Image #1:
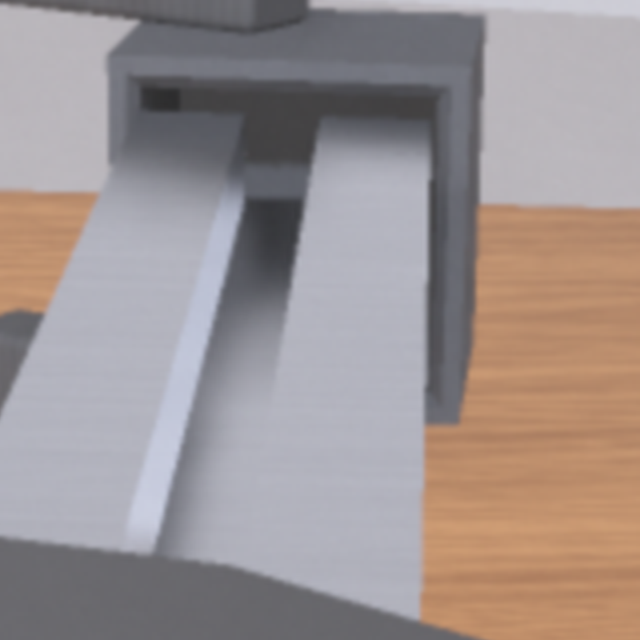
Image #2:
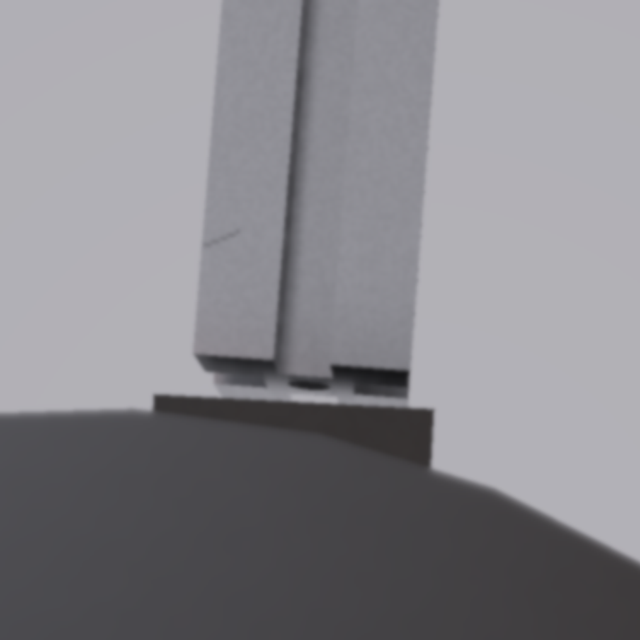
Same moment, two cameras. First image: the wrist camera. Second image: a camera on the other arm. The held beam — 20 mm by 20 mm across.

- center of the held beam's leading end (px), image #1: (281, 261)
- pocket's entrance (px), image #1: (286, 245)
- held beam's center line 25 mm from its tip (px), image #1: (261, 366)
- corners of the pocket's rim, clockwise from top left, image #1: (138, 88), (438, 98), (429, 395), (143, 383)
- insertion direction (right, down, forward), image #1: [0.08, -0.45, 0.89]
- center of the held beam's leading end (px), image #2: (308, 385)
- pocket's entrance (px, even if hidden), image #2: (303, 420)
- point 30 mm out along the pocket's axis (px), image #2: (318, 116)
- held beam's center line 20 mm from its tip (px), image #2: (324, 188)
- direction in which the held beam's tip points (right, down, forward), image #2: [-0.08, 1.00, -0.03]
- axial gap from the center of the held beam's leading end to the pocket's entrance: 3 mm
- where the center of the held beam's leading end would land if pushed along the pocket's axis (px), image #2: (307, 420)
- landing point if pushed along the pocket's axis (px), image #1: (286, 250)
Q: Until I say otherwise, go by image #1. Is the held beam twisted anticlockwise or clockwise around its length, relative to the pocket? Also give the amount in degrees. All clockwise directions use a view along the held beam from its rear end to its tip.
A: 0.5° clockwise
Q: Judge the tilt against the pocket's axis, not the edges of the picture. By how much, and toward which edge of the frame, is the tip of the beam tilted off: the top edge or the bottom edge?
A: 1.5° toward the top edge
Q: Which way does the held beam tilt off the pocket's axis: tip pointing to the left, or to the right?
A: left
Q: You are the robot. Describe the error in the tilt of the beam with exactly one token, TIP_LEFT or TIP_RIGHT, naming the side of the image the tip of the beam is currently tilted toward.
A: TIP_LEFT
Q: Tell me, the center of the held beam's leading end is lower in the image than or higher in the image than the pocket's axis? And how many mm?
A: 0 mm
